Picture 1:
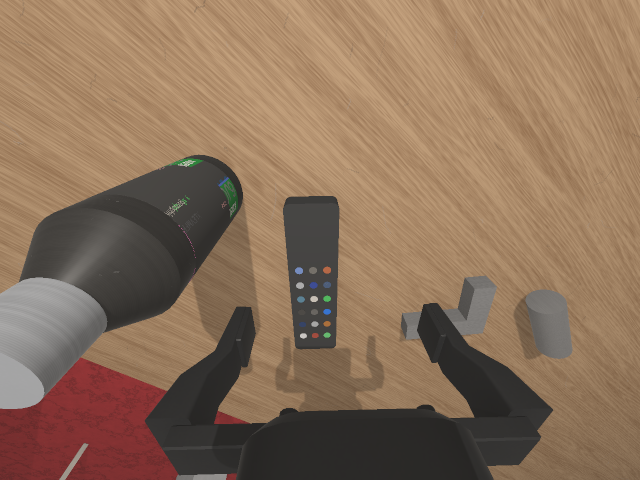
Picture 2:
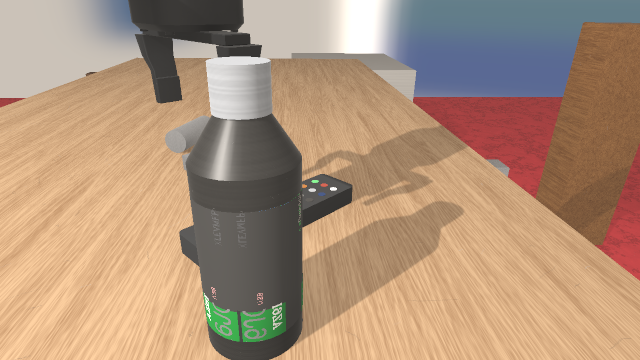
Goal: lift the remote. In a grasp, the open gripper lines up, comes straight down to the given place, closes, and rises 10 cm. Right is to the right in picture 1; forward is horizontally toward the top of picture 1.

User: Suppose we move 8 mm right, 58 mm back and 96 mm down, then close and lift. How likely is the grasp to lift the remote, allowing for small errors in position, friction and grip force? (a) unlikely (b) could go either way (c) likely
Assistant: b

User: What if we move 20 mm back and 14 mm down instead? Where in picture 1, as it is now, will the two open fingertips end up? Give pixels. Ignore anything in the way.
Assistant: [263, 326] and [403, 323]

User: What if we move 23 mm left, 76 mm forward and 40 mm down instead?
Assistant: [202, 137] and [371, 136]
